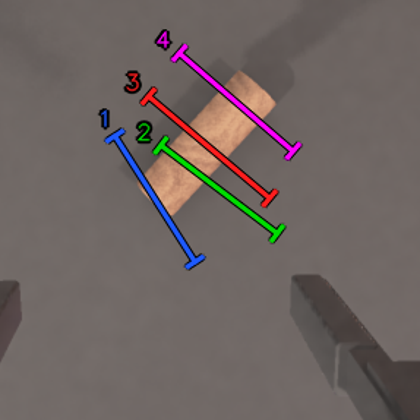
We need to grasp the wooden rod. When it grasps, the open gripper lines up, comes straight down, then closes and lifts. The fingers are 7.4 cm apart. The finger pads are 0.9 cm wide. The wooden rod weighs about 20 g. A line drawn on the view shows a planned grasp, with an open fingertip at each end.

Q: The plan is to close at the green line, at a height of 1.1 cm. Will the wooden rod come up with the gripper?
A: Yes
